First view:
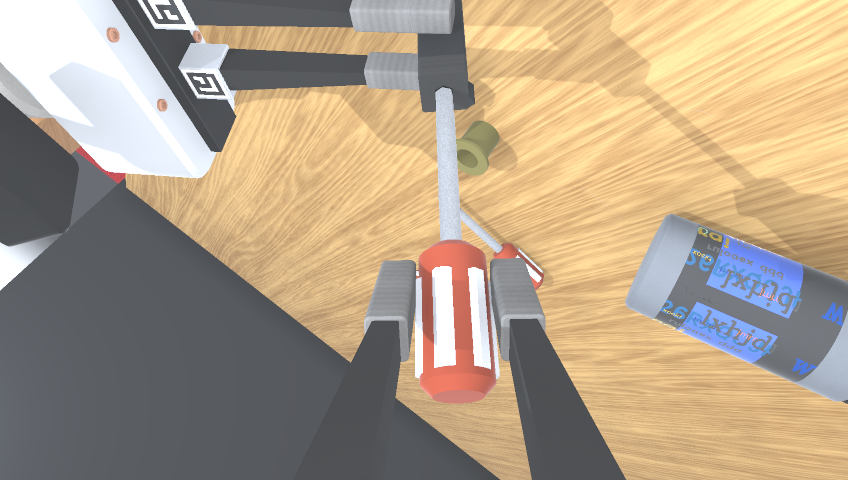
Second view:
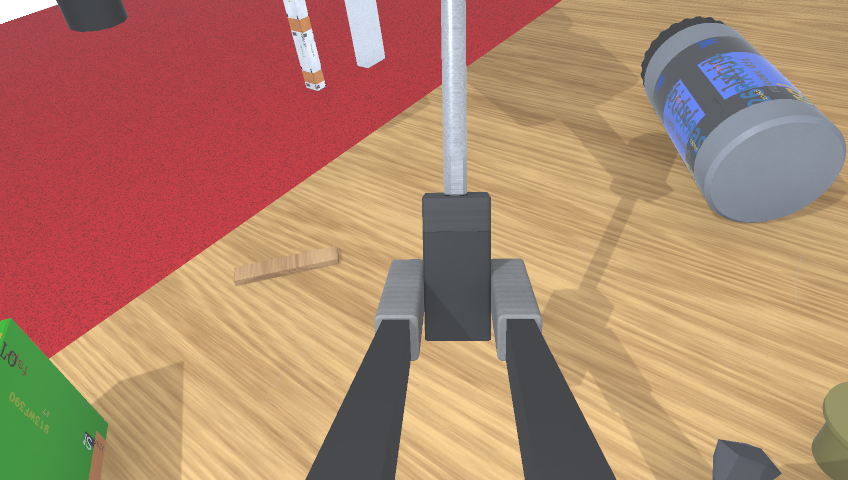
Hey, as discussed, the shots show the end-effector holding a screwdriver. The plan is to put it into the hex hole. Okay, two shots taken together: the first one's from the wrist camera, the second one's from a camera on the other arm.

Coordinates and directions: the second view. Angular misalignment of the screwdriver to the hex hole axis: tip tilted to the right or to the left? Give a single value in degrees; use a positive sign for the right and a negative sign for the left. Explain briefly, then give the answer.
Tip at (455, 194)
30 mm back along its center line: (454, 75)
If it were straight, that would be at (454, 75)
The difference has a component of 0.0 px to the right
At about 3.97 px/mm, that's 0.0 / 3.97 = 0.0 mm
Its rear end leans asin(0.0 / 30) = 0° that way
Final answer: 0

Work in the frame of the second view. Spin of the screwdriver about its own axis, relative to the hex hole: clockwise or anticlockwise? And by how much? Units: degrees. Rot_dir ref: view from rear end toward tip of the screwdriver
anticlockwise, 9 deg

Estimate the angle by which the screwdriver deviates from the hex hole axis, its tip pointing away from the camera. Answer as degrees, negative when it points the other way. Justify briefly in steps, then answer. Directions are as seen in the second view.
Tip at (455, 194)
30 mm back along its center line: (454, 75)
If it were straight, that would be at (454, 75)
The difference has a component of 0.0 px nearer to the camera
At about 0.49 px/mm, that's 0.0 / 0.49 = 0.0 mm
Its rear end leans asin(0.0 / 30) = 0° that way
Final answer: 0
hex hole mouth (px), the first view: (444, 92)
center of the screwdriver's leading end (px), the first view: (444, 92)
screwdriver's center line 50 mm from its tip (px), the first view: (450, 217)
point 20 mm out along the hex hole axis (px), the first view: (446, 138)
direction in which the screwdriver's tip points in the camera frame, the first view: [-0.02, -0.86, 0.51]
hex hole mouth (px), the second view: (456, 195)
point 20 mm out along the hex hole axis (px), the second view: (455, 116)
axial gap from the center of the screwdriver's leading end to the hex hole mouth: 0.2 mm
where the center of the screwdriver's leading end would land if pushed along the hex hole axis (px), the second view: (455, 195)
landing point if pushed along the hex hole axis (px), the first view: (444, 92)
